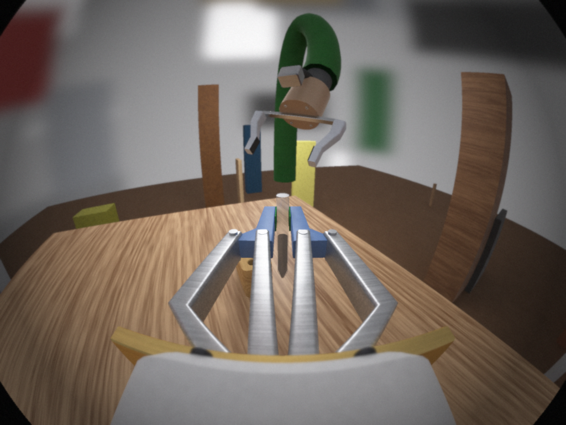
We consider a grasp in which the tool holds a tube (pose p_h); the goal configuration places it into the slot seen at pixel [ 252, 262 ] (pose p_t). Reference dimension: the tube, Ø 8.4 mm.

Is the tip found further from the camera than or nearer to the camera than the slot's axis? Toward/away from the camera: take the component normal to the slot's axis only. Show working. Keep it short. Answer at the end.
Tip at [282, 277], slot at [252, 262]
Gap along the axis ≈ 2.3 mm
Pushed straight in, it lands at [282, 279]
Its miss has a component of 19.2 px nearer to the camera
Scale that way ≈ 0.71 px/mm
Offset = 19.2 / 0.71 = 27.0 mm
=> nearer
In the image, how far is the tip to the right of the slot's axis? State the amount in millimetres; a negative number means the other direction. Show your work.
Tip at [282, 277], slot at [252, 262]
Gap along the axis ≈ 2.3 mm
Pushed straight in, it lands at [282, 279]
Its miss has a component of 28.9 px to the right
Scale that way ≈ 1.15 px/mm
Offset = 28.9 / 1.15 = 25.1 mm
=> 25.1
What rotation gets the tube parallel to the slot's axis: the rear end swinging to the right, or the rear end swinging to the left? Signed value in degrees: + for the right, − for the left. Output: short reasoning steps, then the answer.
Tip at [282, 277]
50 mm back along its center line: [282, 222]
If it were straight, that would be at [282, 222]
The difference has a component of 0.1 px to the right
At about 1.44 px/mm, that's 0.1 / 1.44 = 0.1 mm
Its rear end leans asin(0.1 / 50) = 0° that way
=> 0
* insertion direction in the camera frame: [0.00, 0.93, 0.37]
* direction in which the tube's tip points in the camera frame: [0.00, 0.93, 0.37]
